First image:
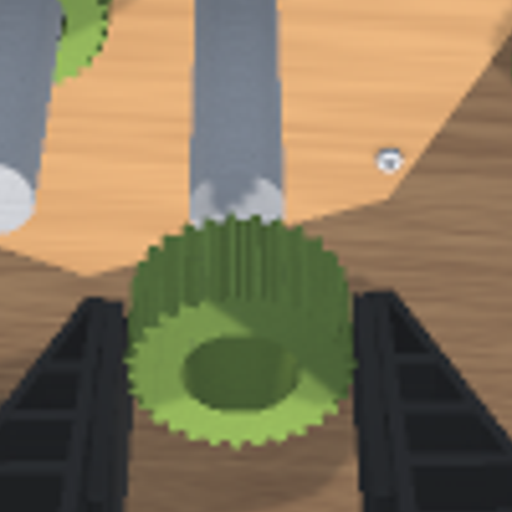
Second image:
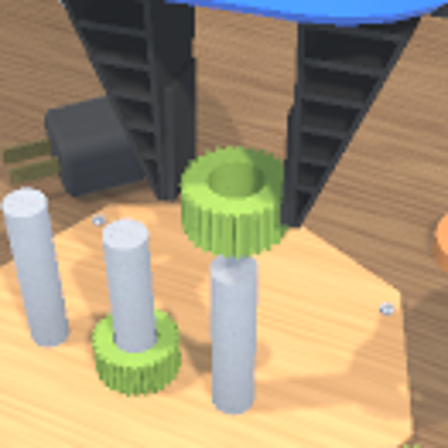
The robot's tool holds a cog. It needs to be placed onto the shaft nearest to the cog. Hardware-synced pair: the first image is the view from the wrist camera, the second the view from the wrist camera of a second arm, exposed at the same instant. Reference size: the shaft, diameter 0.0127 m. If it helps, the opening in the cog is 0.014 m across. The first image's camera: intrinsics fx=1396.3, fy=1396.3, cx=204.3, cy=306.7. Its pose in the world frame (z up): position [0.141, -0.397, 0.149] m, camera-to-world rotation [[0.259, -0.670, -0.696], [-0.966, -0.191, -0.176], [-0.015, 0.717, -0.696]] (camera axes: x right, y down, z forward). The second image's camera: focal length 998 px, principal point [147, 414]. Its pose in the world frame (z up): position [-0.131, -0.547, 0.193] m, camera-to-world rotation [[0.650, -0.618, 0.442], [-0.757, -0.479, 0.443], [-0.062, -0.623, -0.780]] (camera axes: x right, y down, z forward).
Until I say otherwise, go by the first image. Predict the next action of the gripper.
It's lined up and straight, so push it straight on.
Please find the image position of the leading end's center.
[239, 294]
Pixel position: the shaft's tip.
[236, 209]
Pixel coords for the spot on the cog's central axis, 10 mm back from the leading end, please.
[239, 354]
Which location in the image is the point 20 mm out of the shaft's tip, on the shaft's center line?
[236, 320]
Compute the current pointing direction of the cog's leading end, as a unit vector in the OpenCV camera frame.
[0.01, -0.72, 0.70]
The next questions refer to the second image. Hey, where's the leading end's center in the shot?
[235, 222]
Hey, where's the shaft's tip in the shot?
[234, 268]
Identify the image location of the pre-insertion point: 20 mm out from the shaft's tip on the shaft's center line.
[234, 208]
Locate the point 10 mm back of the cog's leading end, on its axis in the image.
[236, 190]
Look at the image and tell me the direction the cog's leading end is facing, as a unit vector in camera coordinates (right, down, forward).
[0.06, 0.62, 0.78]
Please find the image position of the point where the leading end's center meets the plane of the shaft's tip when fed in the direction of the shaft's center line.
[235, 268]
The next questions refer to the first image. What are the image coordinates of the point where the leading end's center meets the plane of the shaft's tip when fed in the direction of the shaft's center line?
[239, 209]
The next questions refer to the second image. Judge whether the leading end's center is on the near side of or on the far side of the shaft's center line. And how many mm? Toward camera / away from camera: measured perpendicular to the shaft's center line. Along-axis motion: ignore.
0.1 mm to the near side
